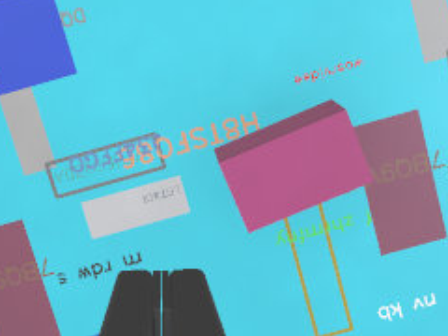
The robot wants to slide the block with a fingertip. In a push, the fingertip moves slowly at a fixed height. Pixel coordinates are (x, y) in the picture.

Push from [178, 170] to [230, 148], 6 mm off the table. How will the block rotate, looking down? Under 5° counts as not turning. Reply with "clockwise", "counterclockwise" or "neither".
clockwise

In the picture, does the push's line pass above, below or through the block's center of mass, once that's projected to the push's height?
Above it

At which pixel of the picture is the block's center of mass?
[291, 164]

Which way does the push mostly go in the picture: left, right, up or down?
right
